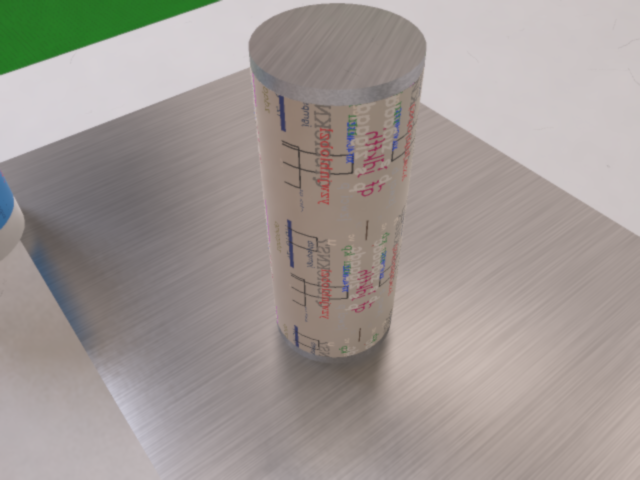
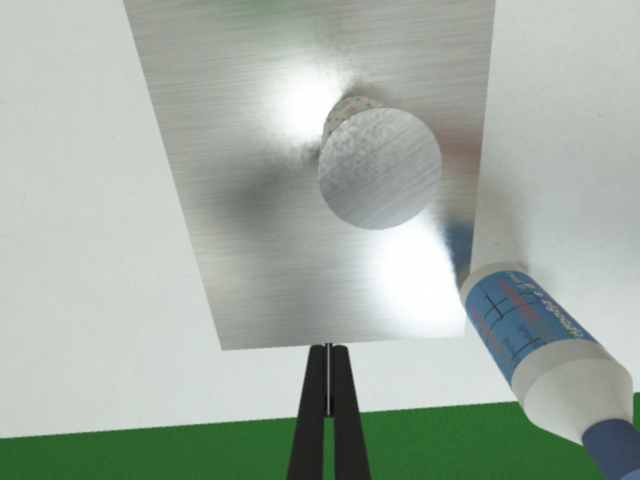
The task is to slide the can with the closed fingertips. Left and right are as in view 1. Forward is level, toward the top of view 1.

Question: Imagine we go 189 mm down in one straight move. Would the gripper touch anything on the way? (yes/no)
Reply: yes
